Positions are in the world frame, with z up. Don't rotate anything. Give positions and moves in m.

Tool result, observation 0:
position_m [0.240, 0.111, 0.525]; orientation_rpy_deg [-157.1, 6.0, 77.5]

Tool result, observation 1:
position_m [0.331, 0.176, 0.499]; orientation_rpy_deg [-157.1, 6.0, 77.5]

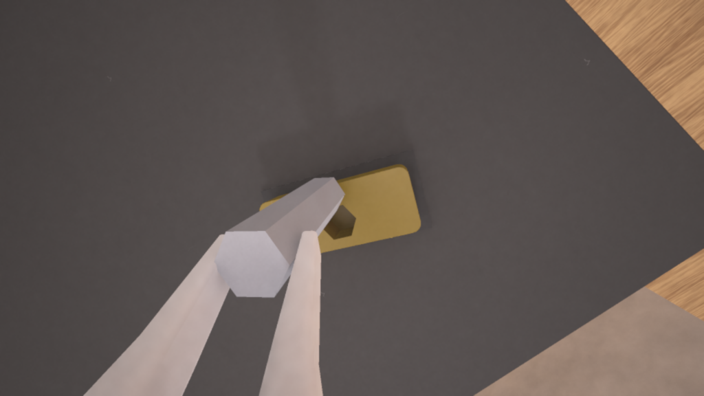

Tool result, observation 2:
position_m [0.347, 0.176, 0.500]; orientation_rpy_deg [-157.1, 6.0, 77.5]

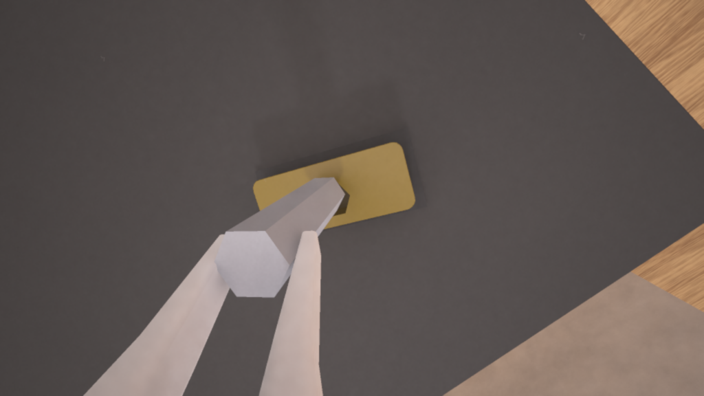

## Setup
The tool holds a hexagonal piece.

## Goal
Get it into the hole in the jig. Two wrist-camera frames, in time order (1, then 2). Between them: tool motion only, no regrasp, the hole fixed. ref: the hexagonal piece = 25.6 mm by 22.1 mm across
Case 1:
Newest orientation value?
[-157.1, 6.0, 77.5]
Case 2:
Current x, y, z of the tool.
[0.347, 0.176, 0.500]
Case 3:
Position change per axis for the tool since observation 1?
[0.016, 0.000, 0.001]
